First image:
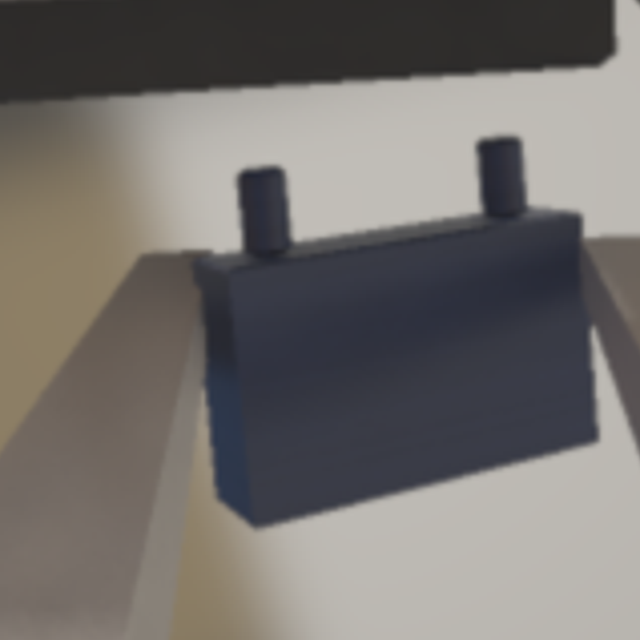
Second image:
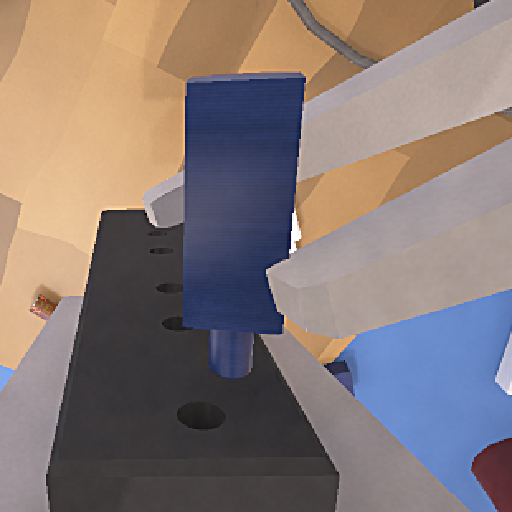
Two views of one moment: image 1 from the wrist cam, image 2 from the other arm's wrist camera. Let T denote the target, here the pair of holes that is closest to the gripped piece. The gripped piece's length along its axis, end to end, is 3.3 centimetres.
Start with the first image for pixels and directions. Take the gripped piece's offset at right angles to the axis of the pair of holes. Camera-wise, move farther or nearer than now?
Farther
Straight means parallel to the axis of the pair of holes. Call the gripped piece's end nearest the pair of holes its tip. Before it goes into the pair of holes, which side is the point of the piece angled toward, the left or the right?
It's angled toward the left.
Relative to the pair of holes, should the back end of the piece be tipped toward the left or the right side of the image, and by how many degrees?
Toward the left side, 2 degrees
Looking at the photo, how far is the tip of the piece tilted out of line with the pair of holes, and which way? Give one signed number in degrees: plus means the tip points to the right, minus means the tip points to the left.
-2°
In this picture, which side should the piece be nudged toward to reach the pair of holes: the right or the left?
It should be nudged toward the left.
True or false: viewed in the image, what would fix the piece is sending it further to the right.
False
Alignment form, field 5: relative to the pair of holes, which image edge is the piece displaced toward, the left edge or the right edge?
Right edge
